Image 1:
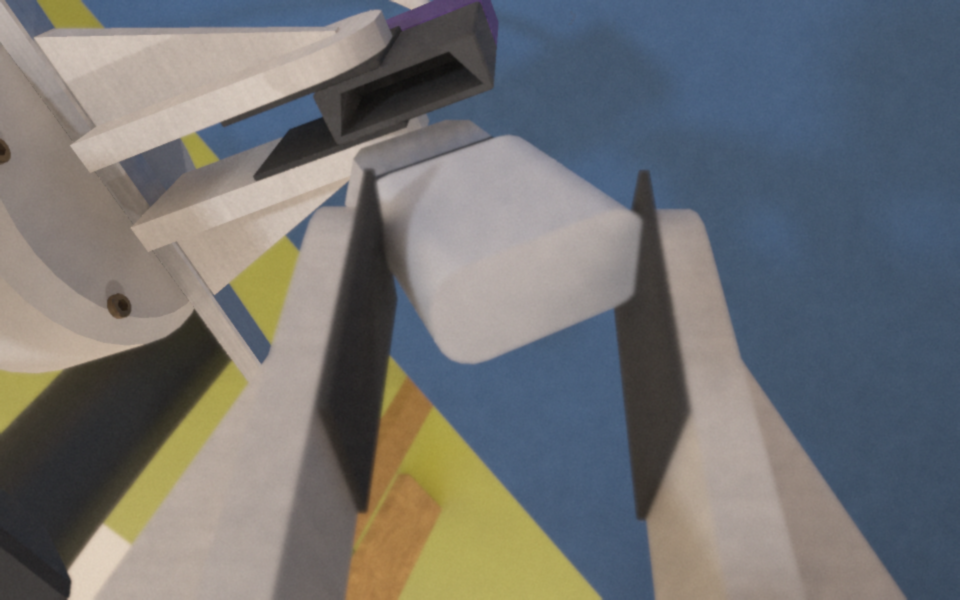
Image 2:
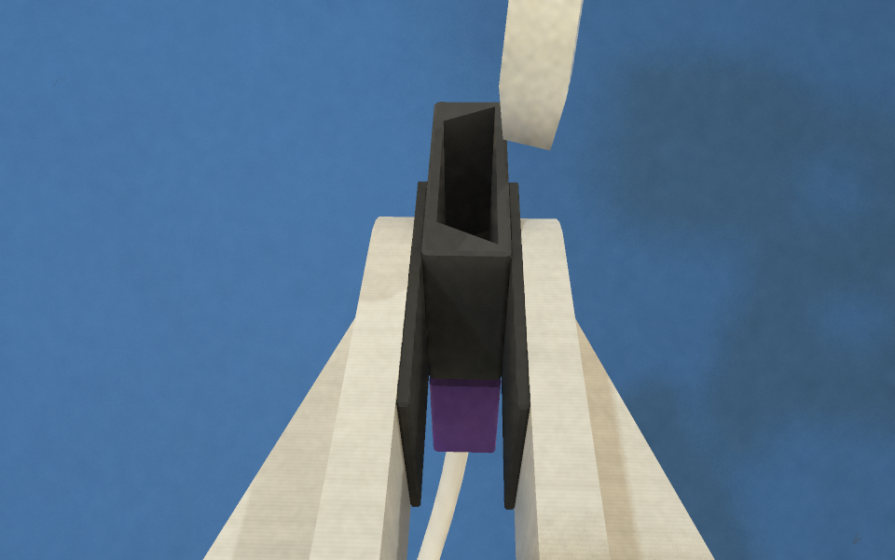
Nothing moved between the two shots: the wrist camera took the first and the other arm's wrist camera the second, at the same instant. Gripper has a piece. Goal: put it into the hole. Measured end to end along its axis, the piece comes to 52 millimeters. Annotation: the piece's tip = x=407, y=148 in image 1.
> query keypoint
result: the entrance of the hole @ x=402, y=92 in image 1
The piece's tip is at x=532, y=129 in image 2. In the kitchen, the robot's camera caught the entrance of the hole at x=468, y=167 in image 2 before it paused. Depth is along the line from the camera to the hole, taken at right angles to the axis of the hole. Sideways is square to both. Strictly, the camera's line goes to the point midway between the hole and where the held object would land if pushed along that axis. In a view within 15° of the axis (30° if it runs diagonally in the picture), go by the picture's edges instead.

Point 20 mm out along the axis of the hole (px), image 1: x=384, y=135
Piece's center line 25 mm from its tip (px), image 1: x=459, y=201
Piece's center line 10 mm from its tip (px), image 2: x=545, y=37
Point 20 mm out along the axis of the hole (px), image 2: x=470, y=8
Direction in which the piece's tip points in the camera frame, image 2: [-0.09, 0.91, 0.40]
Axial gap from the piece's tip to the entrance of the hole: 6.6 mm
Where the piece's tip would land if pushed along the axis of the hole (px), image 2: x=528, y=175
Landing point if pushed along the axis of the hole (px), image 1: x=411, y=133
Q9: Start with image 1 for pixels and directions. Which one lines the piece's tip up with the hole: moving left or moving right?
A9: Left
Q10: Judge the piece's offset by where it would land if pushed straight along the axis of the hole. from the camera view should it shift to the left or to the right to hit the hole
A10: to the left
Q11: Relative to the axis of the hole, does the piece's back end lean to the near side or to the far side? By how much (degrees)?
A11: 13 deg to the near side
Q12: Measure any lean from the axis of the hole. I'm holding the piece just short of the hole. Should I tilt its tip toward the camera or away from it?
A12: Toward the camera.
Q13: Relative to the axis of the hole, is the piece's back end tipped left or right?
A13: Right
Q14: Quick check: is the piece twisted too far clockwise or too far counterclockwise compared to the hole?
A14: clockwise
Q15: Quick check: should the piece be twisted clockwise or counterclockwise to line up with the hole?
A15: counterclockwise
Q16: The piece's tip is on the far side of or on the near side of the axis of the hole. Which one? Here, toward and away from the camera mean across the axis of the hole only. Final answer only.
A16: Far side
